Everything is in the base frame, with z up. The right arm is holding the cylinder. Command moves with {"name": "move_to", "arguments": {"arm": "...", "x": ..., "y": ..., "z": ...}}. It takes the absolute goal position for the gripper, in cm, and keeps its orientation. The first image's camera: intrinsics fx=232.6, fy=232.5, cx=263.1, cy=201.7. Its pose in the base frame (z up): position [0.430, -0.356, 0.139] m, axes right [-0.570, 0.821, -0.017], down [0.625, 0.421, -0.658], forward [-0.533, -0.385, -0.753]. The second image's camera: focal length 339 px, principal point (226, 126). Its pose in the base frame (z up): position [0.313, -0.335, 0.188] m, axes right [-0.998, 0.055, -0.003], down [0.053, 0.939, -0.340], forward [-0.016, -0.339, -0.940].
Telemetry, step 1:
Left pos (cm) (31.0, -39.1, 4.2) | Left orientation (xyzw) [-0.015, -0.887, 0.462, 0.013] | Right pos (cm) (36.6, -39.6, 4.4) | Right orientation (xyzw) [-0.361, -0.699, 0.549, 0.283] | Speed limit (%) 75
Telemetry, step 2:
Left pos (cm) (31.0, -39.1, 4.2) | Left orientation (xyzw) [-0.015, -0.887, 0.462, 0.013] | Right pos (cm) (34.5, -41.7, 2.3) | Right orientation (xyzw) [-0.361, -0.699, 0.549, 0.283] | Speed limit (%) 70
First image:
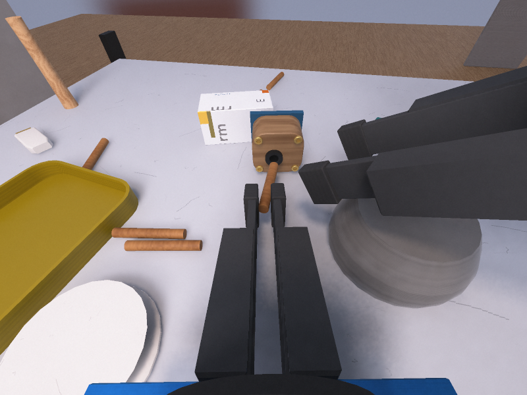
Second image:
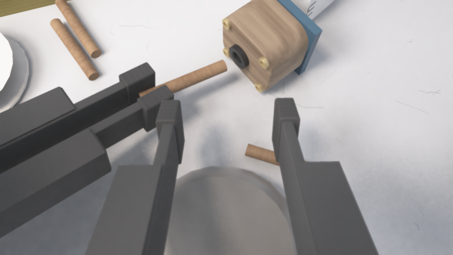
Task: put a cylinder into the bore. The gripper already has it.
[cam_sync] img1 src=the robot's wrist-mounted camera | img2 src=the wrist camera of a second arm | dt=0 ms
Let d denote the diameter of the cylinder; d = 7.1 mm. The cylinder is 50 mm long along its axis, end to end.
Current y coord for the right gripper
-41.7 cm
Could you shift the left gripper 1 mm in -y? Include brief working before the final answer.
Now at (31.0, -39.1, 4.2)
Move by (0.0, -0.1, 0.0)
x: 31.0 + 0.0 = 31.0
y: -39.1 - 0.1 = -39.2
z: 4.2 + 0.0 = 4.2
Answer: {"name": "move_to", "arguments": {"arm": "left", "x": 31.0, "y": -39.2, "z": 4.2}}
